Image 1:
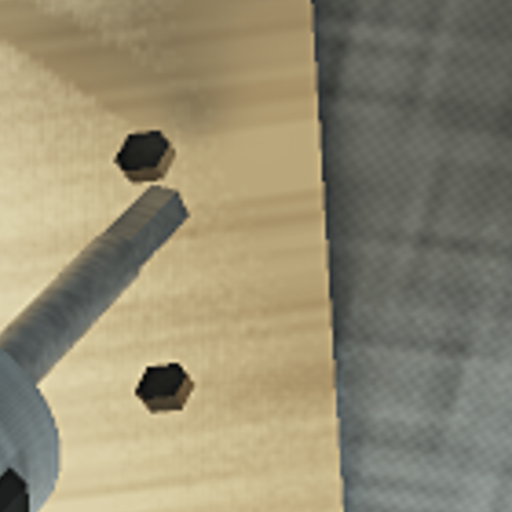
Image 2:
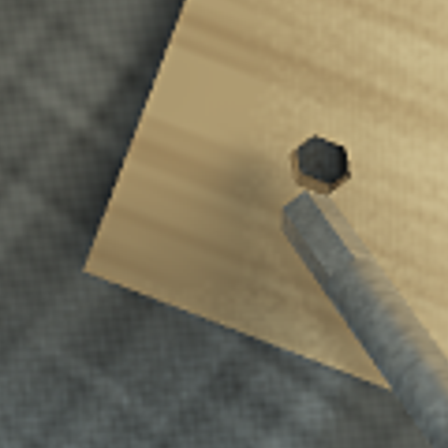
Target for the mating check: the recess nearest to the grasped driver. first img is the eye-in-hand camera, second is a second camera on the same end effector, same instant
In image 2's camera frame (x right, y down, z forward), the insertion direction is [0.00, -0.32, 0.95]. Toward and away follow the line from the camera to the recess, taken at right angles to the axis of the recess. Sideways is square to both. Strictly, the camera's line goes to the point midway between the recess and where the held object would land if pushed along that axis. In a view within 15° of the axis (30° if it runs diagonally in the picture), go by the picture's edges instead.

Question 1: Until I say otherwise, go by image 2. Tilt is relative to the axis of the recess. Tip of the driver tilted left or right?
Left

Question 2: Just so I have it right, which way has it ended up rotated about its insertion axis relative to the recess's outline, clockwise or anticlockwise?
Clockwise
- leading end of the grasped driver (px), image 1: (164, 206)
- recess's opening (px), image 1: (145, 157)
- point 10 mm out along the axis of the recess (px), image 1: (171, 207)
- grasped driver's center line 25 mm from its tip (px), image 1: (32, 344)
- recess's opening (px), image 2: (320, 165)
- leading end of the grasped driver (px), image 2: (304, 212)
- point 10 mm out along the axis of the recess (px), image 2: (297, 211)
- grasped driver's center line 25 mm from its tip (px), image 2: (437, 397)
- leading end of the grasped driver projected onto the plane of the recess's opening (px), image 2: (326, 167)
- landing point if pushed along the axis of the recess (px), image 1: (139, 158)
